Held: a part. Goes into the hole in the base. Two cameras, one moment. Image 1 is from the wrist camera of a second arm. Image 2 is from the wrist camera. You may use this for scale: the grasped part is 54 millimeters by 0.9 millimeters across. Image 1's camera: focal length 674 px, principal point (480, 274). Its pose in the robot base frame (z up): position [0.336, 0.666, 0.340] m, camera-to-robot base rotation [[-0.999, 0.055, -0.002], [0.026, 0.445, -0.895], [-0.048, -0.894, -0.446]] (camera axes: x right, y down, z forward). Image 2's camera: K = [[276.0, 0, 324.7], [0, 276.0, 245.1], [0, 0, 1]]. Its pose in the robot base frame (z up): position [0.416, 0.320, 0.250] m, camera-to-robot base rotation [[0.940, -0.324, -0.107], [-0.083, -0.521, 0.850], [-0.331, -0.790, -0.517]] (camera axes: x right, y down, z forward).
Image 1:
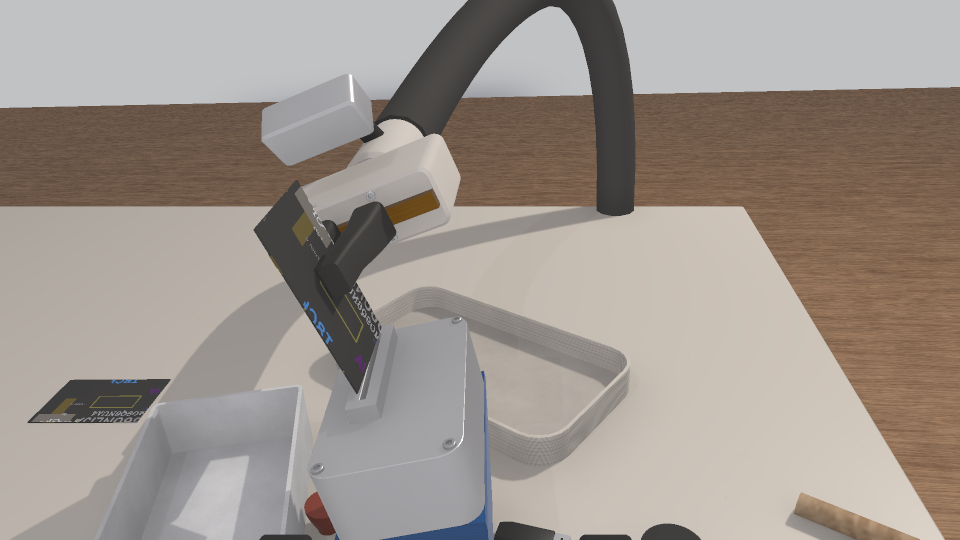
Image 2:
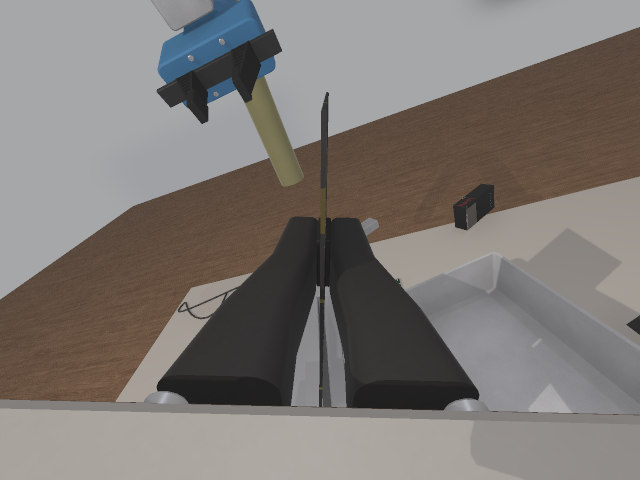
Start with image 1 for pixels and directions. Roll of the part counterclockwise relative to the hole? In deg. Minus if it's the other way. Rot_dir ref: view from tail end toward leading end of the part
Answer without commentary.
-4

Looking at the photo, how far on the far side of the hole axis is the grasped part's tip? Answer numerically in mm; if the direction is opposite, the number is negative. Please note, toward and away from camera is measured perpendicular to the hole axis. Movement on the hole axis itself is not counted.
1

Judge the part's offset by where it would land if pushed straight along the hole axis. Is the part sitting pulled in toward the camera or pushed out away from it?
Pushed out away from the camera, 1 mm.

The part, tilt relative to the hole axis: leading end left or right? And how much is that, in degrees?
right, 9°

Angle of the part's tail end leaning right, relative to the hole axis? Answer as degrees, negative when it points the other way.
-9
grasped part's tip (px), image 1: (370, 358)
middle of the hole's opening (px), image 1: (371, 363)
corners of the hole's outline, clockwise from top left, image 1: (376, 333), (381, 332), (365, 398), (359, 399)
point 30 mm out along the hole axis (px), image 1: (351, 310)
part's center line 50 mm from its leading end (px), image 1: (318, 272)
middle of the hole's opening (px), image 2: (322, 342)
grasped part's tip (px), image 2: (322, 342)
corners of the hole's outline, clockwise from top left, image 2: (317, 296), (322, 295), (331, 413), (323, 415)
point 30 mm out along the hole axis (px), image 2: (309, 287)
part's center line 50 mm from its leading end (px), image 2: (324, 231)
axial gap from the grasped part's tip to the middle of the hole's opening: 2 mm
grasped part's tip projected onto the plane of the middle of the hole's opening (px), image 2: (323, 345)
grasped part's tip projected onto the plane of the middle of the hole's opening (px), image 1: (371, 361)
